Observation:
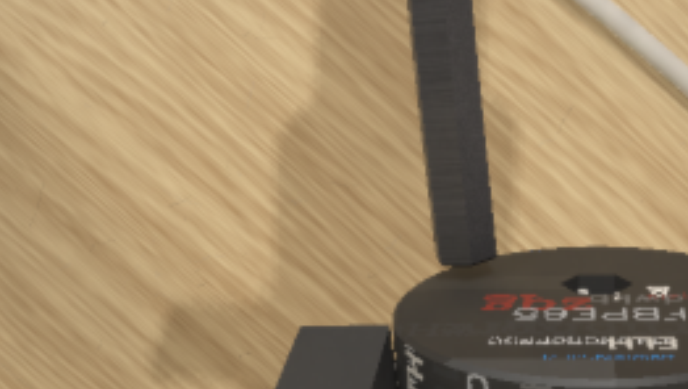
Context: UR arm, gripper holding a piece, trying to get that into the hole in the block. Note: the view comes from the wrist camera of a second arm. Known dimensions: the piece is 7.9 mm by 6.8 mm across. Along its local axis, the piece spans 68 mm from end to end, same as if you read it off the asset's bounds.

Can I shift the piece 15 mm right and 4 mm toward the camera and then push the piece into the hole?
No. Tilt the piece's rear end 4° right, pivoting on its leading end. Roll it 14° counterclockwise, as seen from its rear end. Then make that move, and guide it straight in.
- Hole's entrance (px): (596, 283)
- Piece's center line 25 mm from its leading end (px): (443, 48)
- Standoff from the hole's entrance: 2 mm
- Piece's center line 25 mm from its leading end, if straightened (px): (459, 47)
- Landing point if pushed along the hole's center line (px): (467, 275)
